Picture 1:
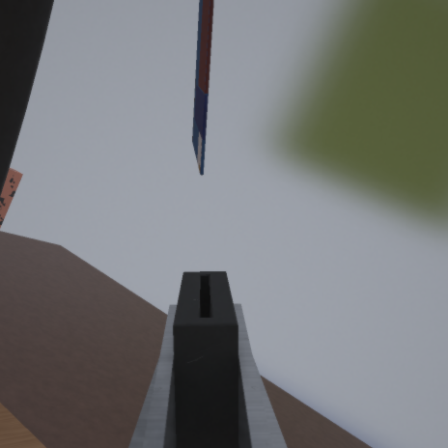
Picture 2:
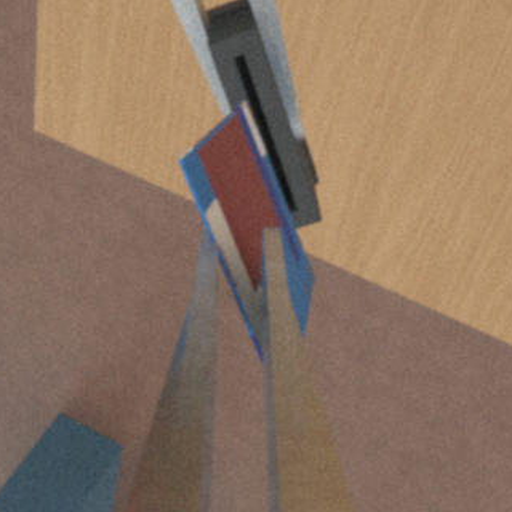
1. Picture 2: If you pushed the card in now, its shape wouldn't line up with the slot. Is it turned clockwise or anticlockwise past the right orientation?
It's turned anticlockwise past it.
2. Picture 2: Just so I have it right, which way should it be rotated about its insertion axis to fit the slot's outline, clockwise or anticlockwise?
Clockwise
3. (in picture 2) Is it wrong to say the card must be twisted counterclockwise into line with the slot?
Yes
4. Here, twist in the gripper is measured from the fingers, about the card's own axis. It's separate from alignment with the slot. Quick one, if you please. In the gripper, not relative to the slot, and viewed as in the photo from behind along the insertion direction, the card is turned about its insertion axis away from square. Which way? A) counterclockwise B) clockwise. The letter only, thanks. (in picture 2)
A
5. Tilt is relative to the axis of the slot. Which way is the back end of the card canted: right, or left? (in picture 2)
It's canted left.
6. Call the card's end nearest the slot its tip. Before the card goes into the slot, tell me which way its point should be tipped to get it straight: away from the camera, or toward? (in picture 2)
Toward
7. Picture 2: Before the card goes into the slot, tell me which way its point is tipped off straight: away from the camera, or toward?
Away
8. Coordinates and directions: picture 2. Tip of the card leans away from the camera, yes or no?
Yes
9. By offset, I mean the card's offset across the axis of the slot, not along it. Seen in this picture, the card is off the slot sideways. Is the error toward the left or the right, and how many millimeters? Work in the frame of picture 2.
Toward the right, 2.3 mm
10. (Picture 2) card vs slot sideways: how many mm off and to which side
2.3 mm, right
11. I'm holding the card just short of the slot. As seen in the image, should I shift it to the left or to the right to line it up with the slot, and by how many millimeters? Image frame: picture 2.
To the left, 2.3 mm
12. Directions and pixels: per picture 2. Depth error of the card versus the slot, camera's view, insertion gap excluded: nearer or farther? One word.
farther
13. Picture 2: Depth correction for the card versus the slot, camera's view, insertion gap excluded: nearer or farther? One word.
nearer
